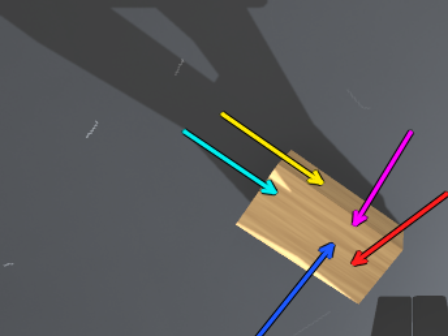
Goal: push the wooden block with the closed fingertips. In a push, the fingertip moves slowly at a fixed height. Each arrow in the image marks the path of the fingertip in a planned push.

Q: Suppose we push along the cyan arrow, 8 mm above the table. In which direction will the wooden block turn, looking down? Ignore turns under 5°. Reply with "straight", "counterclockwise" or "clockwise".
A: straight
